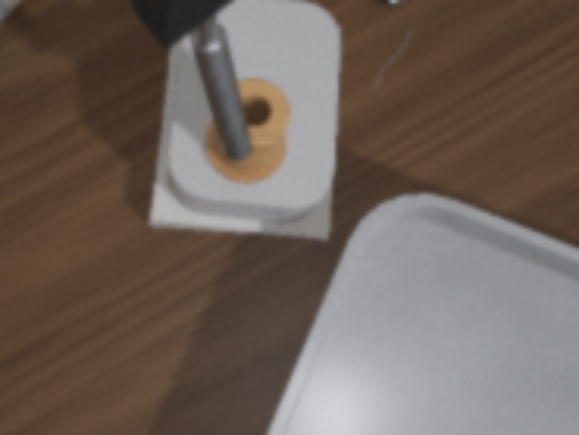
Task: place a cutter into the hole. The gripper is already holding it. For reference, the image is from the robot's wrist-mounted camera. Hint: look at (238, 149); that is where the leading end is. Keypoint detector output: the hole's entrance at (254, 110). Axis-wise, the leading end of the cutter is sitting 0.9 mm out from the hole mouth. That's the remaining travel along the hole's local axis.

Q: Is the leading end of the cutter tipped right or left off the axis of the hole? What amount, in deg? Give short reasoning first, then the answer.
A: Leading end at (238, 149)
30 mm back along its center line: (214, 62)
If it were straight, that would be at (250, 98)
The difference has a component of 44.7 px left
At about 5.85 px/mm, that's 44.7 / 5.85 = 7.6 mm
Its back end leans asin(7.6 / 30) = 15° that way, so its leading end points right
Answer: 15° right

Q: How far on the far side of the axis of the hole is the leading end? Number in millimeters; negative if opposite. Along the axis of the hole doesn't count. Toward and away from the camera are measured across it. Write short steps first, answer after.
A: Leading end at (238, 149), hole at (254, 110)
Gap along the axis ≈ 0.9 mm
Pushed straight in, it lands at (237, 150)
Its miss has a component of 42.7 px towards the camera
Scale that way ≈ 4.64 px/mm
Offset = 42.7 / 4.64 = 9.2 mm
Answer: -9.2

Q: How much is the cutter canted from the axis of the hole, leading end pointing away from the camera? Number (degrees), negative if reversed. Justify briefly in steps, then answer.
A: Leading end at (238, 149)
30 mm back along its center line: (214, 62)
If it were straight, that would be at (250, 98)
The difference has a component of 29.2 px away from the camera
At about 5.44 px/mm, that's 29.2 / 5.44 = 5.4 mm
Its back end leans asin(5.4 / 30) = 10° that way, so its leading end points towards the camera
Answer: -10
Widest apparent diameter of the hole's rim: 34 px
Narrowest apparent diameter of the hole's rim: 32 px
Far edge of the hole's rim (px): (258, 95)
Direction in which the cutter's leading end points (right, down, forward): [0.20, 0.55, 0.81]
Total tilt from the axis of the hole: 18°
